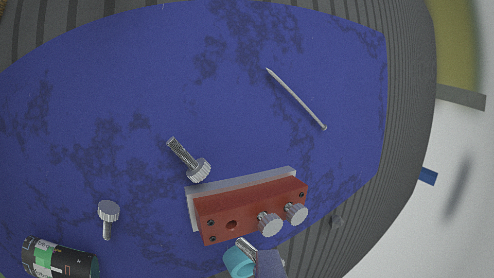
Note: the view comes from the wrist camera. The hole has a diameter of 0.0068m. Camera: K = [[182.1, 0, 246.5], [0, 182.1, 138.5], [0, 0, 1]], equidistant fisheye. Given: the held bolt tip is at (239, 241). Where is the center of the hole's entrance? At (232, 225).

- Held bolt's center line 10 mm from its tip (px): (250, 251)
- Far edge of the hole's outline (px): (234, 228)
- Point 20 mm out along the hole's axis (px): (247, 249)
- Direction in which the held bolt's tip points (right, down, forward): [-0.57, -0.13, 0.81]
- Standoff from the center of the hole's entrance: 12.1 mm
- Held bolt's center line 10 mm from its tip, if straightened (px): (247, 254)
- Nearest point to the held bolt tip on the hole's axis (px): (240, 239)
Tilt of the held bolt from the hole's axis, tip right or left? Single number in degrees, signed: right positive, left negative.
-11
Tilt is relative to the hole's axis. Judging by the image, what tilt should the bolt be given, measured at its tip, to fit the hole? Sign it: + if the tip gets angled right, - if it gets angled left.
11°
